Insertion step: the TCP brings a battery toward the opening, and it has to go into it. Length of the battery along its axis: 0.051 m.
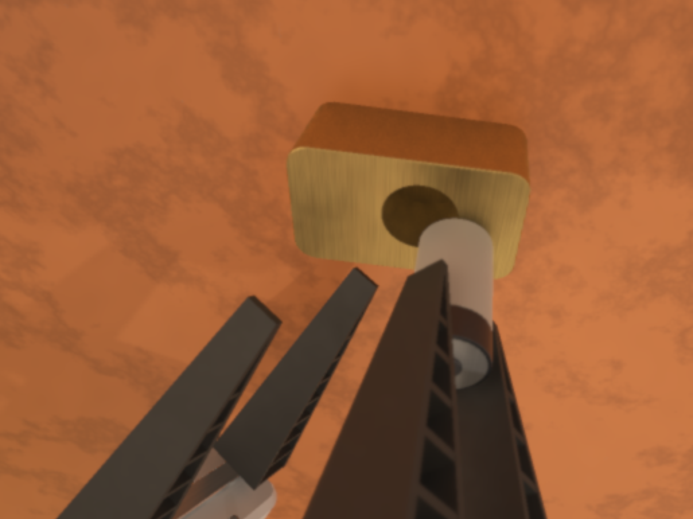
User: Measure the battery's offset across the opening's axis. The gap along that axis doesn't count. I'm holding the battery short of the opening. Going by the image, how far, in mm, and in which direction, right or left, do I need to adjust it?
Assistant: 13.9 mm, left

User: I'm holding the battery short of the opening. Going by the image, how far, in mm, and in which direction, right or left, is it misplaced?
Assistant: 13.9 mm, right

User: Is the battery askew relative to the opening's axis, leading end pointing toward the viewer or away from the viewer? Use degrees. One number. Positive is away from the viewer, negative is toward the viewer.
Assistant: -2

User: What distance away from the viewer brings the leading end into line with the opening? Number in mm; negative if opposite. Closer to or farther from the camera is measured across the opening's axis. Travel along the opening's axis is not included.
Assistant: -9.4

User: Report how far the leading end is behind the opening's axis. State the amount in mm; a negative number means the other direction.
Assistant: 9.4
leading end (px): [456, 246]
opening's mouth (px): [420, 217]
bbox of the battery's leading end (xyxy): [419, 217, 492, 273]
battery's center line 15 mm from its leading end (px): [453, 276]
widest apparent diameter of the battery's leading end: 74 px
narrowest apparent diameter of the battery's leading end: 55 px

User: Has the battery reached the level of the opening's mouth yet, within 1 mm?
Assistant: yes
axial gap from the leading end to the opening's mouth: 1.0 mm
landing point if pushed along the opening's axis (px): [456, 244]
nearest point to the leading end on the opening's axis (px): [419, 219]
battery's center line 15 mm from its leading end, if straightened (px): [452, 275]
